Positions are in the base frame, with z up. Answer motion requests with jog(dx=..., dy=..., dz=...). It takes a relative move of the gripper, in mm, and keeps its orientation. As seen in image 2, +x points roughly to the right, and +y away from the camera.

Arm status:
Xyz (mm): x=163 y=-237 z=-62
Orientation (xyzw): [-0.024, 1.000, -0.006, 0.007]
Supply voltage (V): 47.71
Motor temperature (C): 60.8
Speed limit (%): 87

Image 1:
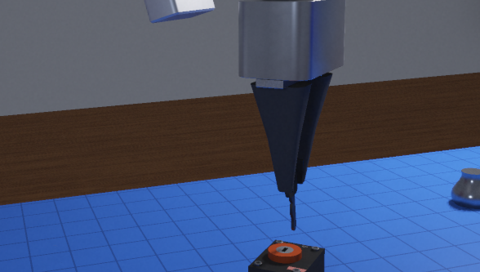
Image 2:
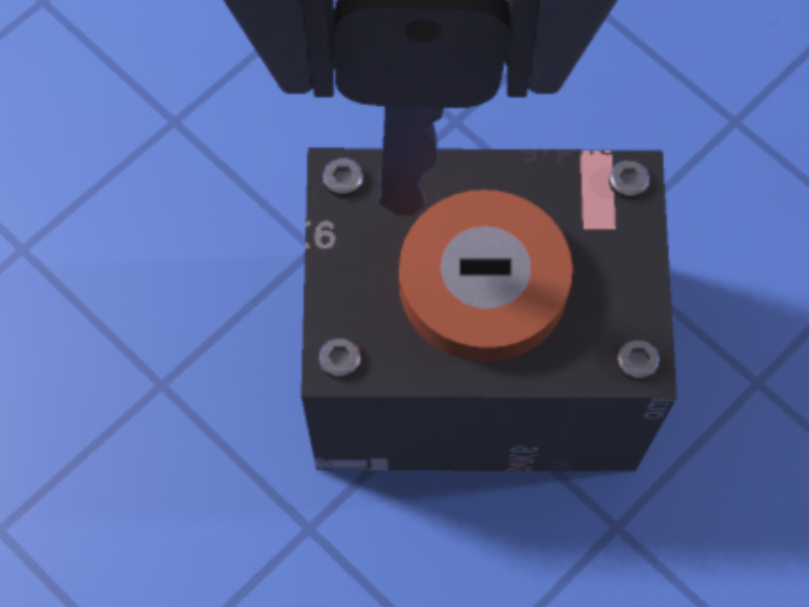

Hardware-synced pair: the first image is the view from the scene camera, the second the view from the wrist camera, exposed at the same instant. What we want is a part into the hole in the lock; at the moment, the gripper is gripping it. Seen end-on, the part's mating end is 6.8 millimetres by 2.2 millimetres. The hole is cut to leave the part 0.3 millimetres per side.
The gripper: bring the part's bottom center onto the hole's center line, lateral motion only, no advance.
jog(dx=12, dy=-2, dz=0)
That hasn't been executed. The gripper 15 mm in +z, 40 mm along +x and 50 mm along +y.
jog(dx=40, dy=50, dz=15)
